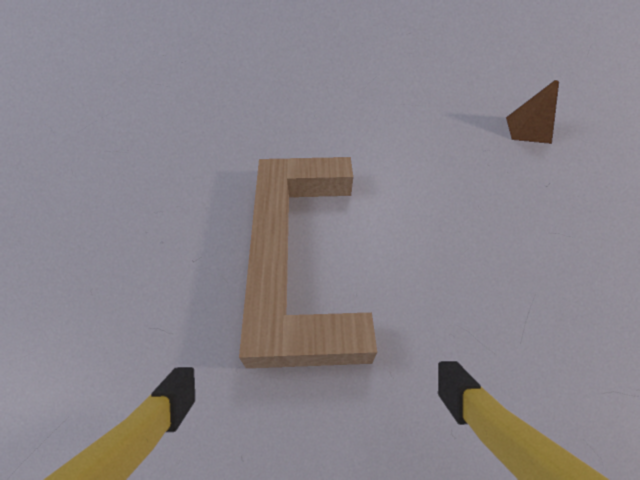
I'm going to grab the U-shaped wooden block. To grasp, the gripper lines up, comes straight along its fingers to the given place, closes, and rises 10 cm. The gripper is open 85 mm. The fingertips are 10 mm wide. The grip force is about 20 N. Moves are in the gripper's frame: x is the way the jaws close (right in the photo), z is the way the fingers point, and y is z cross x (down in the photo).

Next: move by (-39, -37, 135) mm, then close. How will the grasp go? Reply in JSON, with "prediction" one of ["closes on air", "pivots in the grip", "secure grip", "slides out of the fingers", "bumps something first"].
{"prediction": "secure grip"}

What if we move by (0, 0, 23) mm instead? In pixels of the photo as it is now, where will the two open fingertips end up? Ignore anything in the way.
(214, 356) and (417, 352)

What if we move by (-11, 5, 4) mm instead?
(168, 394) and (403, 388)
